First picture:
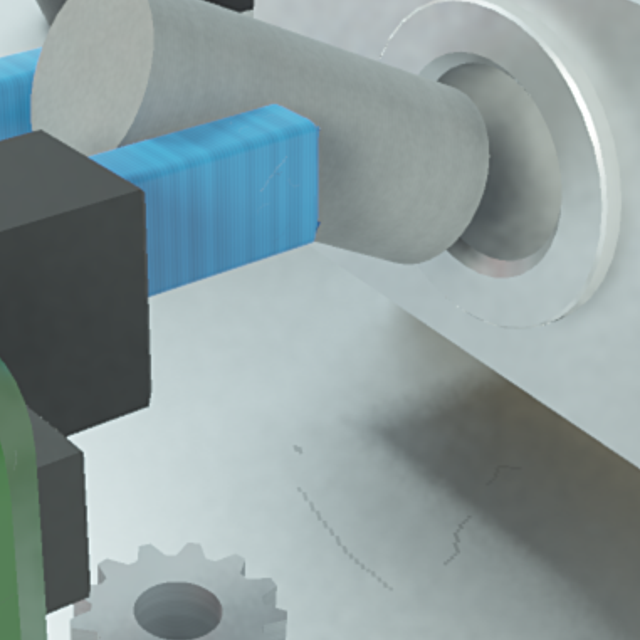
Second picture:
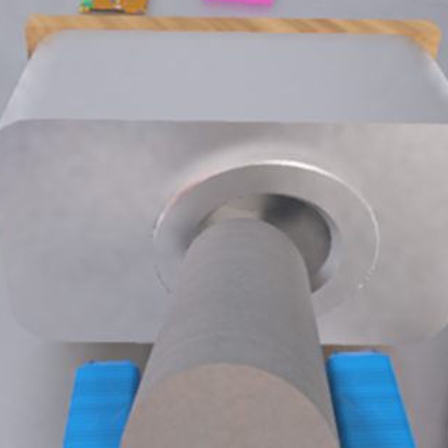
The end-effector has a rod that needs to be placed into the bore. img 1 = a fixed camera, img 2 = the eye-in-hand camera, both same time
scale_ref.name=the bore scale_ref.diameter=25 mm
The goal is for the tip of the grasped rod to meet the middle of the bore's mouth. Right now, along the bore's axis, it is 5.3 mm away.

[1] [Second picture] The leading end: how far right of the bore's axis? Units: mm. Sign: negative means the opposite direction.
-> -4.4
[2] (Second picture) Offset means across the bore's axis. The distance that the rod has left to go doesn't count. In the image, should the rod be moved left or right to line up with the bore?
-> Right
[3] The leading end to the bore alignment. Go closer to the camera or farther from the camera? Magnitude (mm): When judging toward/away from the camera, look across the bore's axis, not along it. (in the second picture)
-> Closer, 0.9 mm
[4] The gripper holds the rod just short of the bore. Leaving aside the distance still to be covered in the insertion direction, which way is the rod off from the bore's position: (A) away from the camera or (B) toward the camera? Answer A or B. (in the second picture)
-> A
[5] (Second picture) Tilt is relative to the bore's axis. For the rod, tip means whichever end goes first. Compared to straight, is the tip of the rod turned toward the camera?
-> No
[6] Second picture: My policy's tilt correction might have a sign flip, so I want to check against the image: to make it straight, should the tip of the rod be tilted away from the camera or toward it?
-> The tip should be tilted toward the camera.
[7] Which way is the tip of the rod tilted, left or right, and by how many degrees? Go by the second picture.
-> Right, 3 degrees
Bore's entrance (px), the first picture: [477, 166]
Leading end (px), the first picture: [420, 174]
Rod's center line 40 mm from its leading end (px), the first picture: [162, 95]
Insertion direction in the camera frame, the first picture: [0.83, -0.26, 0.49]
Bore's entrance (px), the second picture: [265, 252]
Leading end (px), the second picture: [243, 281]
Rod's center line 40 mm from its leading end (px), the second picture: [233, 417]
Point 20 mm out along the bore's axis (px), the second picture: [277, 349]
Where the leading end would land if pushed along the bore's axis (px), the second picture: [241, 258]
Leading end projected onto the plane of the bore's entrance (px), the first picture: [453, 163]
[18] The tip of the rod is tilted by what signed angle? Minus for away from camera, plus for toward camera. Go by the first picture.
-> -11°
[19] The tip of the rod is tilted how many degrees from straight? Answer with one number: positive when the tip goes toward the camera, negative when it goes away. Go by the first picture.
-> -11°
